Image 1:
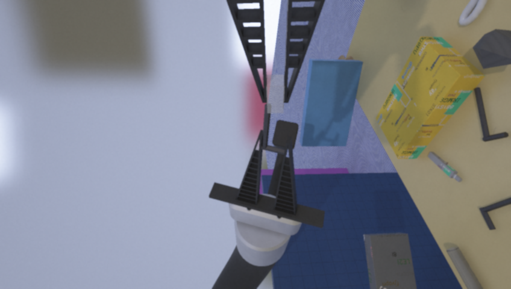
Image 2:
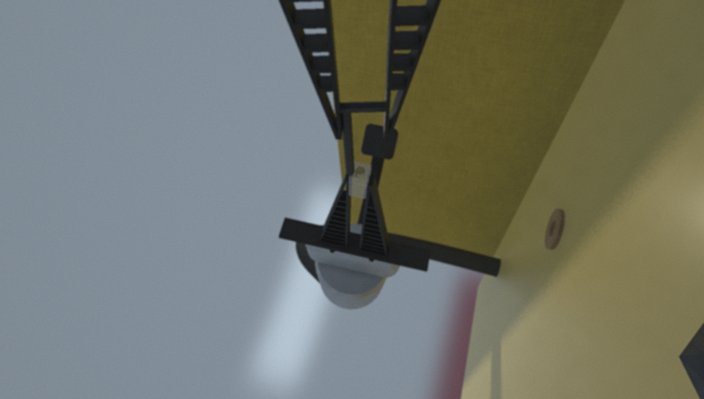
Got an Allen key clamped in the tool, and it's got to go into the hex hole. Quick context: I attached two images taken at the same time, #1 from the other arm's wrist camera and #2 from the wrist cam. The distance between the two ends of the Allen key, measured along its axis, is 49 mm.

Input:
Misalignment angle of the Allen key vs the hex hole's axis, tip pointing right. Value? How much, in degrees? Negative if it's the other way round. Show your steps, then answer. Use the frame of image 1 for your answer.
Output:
Tip at [268, 105]
30 mm back along its center line: [265, 134]
If it were straight, that would be at [269, 131]
The difference has a component of 3.4 px left
At about 1.34 px/mm, that's 3.4 / 1.34 = 2.5 mm
Its back end leans asin(2.5 / 30) = 5° that way, so its tip points right
Answer: +5

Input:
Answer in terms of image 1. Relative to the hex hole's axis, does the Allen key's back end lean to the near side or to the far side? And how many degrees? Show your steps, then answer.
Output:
Tip at [268, 105]
30 mm back along its center line: [265, 134]
If it were straight, that would be at [269, 131]
The difference has a component of 3.2 px to the near side
At about 1.11 px/mm, that's 3.2 / 1.11 = 2.9 mm
Its back end leans asin(2.9 / 30) = 6° that way, so its tip points to the far side
Answer: near side, 6 deg

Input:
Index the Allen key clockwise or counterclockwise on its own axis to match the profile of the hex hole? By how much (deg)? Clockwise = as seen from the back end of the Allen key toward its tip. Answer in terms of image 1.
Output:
Can't tell exactly from this view: somewhere between 22 deg clockwise and 9 deg counterclockwise. A closer look or another angle would help.

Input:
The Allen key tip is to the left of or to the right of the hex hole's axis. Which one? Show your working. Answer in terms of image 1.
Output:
Tip at [268, 105], hex hole at [275, 107]
Gap along the axis ≈ 1.2 mm
Pushed straight in, it lands at [268, 103]
Its miss has a component of 7.2 px left
Scale that way ≈ 1.55 px/mm
Offset = 7.2 / 1.55 = 4.6 mm
Answer: left

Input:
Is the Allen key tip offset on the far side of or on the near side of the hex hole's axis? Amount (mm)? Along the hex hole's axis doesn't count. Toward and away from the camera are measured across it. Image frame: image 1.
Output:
far side, 3.1 mm
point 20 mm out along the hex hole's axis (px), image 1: [275, 125]
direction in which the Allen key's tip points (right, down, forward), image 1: [0.03, -0.61, -0.79]
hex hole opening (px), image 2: [360, 170]
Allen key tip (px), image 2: [350, 172]
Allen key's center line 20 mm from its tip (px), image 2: [348, 148]
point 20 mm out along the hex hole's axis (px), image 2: [362, 150]
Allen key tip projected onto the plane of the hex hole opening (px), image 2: [350, 173]

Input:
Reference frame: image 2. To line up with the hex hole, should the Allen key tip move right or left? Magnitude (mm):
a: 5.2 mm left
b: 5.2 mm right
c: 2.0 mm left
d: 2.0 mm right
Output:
b

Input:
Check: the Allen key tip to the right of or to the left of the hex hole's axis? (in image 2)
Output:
left
